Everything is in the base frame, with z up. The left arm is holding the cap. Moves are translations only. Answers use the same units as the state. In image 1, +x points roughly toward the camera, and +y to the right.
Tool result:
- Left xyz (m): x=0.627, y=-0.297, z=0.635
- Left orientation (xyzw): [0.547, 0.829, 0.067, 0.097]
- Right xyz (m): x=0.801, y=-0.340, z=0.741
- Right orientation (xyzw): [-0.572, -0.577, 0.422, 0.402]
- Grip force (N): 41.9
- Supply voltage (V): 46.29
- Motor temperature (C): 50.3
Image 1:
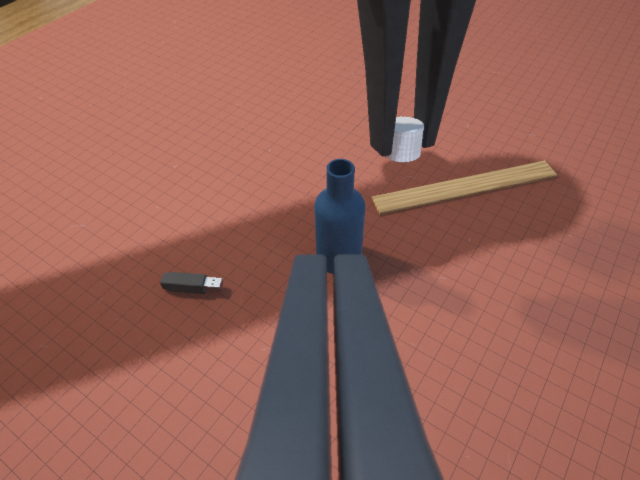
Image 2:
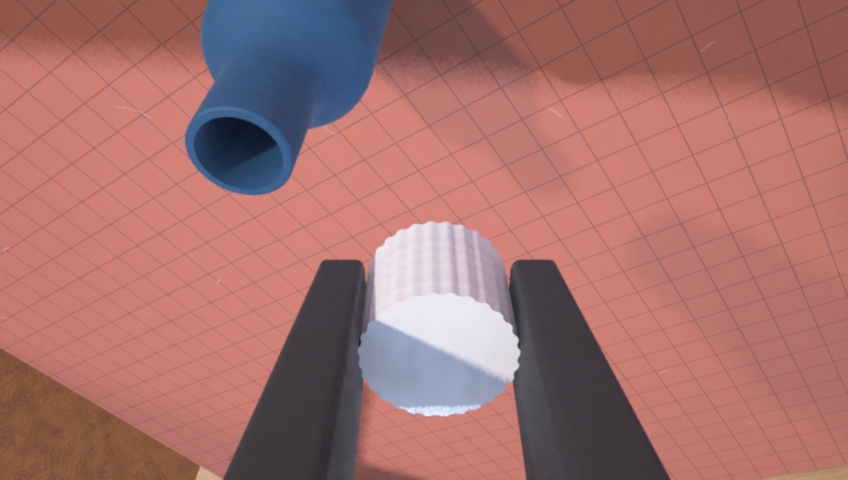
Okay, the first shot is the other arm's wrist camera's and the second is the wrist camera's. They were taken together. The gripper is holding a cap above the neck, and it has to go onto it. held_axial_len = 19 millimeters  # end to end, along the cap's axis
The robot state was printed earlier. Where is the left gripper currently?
x=0.627, y=-0.297, z=0.635
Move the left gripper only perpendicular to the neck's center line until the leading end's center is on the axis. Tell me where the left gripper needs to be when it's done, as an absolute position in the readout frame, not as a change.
x=0.627, y=-0.334, z=0.635
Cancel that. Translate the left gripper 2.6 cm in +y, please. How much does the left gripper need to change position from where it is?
x=0.000, y=0.026, z=0.000
